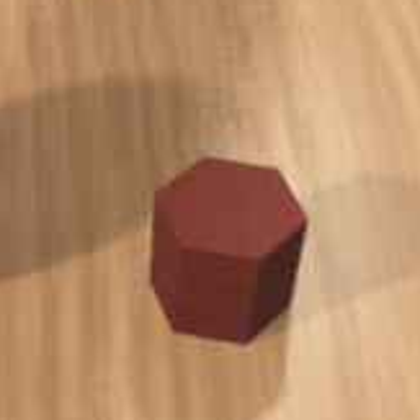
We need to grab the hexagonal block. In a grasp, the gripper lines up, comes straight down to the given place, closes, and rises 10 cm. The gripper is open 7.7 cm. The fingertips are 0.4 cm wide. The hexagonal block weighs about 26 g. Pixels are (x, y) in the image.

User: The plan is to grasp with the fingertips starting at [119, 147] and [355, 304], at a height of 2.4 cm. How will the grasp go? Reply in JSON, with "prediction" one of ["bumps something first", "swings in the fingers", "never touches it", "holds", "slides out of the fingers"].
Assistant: {"prediction": "holds"}
